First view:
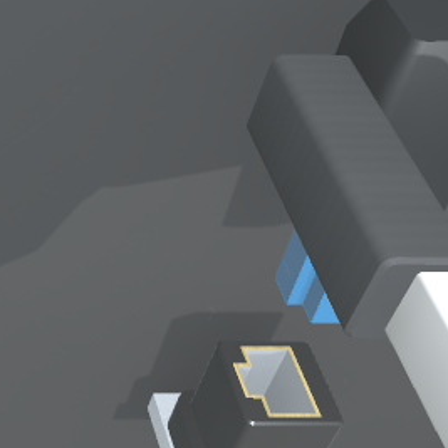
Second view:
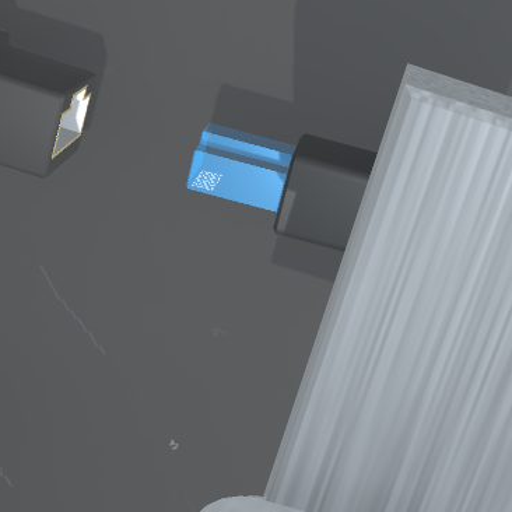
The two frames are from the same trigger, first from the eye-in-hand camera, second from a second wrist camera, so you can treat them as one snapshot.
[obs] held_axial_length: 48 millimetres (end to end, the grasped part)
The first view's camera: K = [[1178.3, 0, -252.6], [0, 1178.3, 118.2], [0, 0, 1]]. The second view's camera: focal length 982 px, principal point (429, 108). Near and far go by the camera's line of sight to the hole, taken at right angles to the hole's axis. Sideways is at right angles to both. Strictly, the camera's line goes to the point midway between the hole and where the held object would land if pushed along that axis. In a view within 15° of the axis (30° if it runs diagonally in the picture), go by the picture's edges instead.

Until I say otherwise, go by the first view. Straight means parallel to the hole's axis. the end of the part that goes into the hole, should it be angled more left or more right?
left
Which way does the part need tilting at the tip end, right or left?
Left
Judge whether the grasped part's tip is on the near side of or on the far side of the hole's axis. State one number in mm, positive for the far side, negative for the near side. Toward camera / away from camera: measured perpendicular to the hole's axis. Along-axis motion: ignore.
-1
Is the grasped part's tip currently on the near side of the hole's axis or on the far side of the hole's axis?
near side
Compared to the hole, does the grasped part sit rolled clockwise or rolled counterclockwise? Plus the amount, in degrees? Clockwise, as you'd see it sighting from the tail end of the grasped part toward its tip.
1 degree clockwise
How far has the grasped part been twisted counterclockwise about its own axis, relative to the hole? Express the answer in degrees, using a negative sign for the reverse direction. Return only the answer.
-1
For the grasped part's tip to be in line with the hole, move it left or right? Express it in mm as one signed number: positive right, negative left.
1
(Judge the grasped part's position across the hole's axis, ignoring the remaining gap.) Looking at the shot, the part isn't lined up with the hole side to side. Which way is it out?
Left
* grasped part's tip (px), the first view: (319, 291)
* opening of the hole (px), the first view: (279, 380)
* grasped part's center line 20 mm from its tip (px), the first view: (364, 190)
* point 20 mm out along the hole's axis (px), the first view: (324, 295)
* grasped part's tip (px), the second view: (198, 157)
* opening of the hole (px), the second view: (71, 124)
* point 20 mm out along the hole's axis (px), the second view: (191, 161)
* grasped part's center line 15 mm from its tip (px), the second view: (287, 181)
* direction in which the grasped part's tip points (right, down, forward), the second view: [-0.96, -0.26, -0.07]
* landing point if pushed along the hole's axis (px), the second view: (73, 118)
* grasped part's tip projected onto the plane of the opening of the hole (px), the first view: (272, 380)
